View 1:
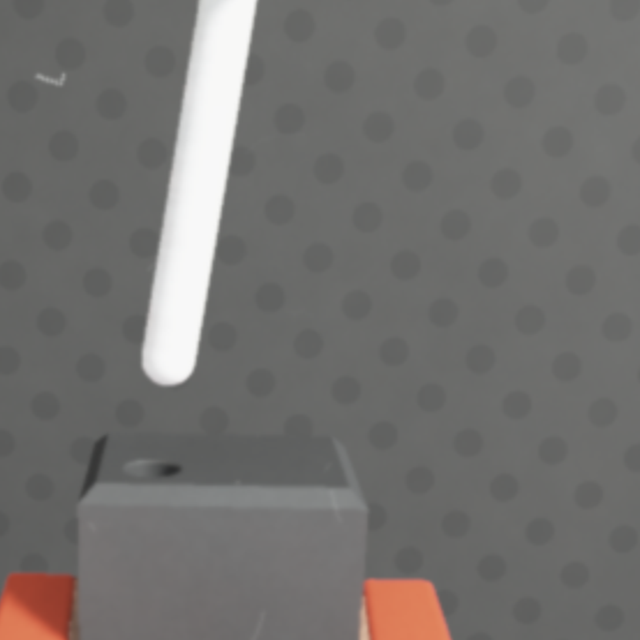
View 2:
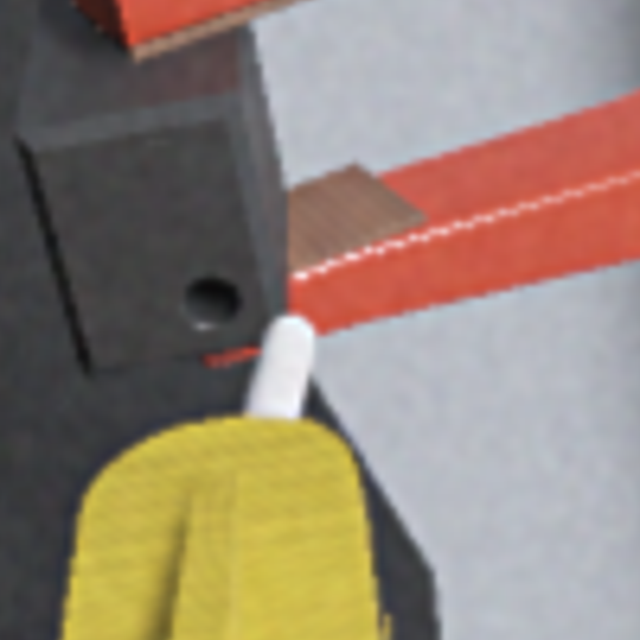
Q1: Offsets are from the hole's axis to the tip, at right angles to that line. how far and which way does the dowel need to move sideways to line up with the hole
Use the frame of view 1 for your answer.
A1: 1.0 mm left
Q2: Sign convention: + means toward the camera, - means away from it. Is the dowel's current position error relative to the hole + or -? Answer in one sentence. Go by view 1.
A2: The error is +.
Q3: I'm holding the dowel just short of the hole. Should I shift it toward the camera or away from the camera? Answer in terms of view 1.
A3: I should shift it away from the camera.
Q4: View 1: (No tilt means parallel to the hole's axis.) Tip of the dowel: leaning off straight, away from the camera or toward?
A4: Toward
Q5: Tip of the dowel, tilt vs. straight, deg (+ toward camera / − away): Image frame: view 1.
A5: 5.4°
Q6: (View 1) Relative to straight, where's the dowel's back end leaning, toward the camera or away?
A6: It's leaning away from the camera.
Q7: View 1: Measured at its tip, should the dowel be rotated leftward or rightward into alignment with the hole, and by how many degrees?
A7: Rightward, 8.8°
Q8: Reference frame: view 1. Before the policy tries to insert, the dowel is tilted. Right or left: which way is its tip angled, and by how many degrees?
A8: Left, 8.8 degrees
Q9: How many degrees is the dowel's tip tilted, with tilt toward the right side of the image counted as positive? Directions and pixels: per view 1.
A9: -8.8°
